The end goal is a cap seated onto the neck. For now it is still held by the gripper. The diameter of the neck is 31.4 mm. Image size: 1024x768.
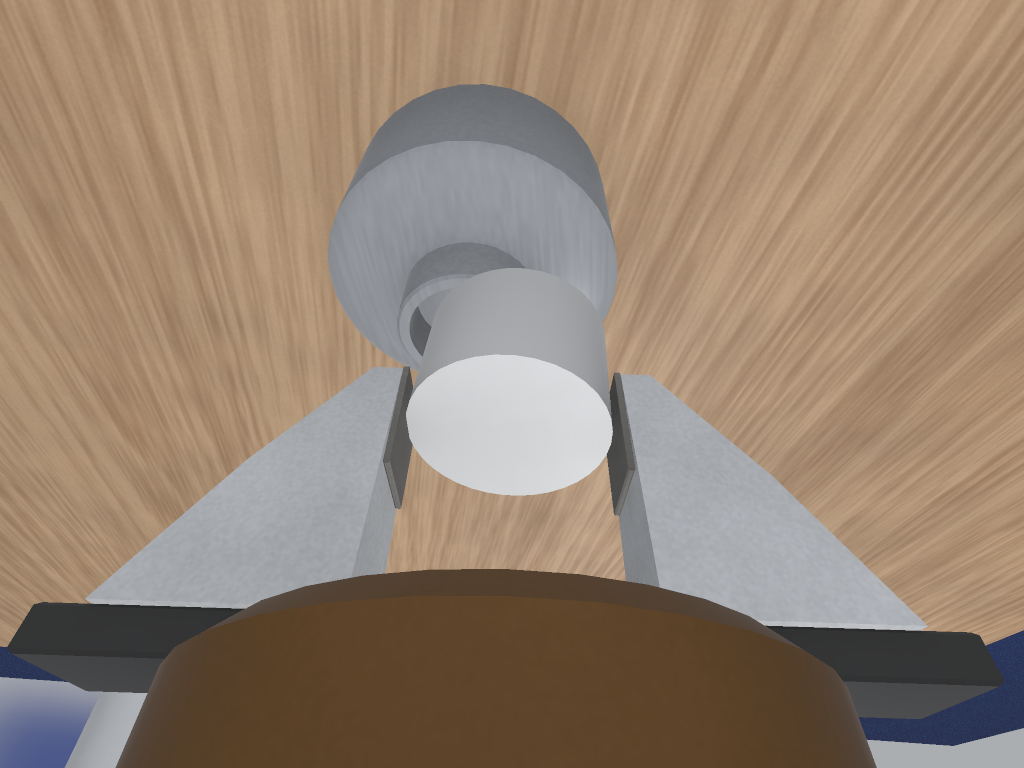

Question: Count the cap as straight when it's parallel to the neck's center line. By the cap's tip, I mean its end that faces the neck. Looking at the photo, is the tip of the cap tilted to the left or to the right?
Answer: To the right.

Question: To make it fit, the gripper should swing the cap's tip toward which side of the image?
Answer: Left

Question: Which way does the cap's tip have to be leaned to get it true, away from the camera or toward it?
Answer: Toward

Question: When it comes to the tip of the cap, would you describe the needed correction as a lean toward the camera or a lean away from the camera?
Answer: Toward

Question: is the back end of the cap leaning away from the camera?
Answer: no

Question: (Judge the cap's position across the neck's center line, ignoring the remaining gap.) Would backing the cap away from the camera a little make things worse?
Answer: No

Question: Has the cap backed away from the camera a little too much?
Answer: No

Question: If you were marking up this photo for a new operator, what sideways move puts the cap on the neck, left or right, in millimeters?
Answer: Left, 11 mm
